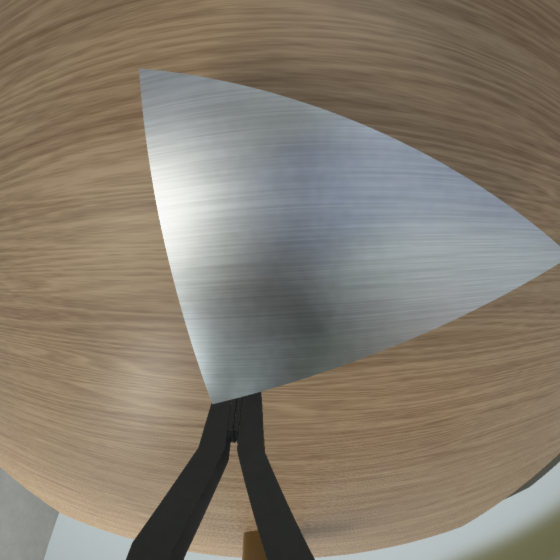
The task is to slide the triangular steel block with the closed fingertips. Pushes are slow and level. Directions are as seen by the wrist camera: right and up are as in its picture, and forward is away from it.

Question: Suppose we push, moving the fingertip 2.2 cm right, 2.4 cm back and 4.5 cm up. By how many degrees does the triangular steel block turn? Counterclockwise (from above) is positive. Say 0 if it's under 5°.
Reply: -21

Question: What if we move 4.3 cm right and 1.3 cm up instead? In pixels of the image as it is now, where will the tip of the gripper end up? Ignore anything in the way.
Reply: [352, 362]
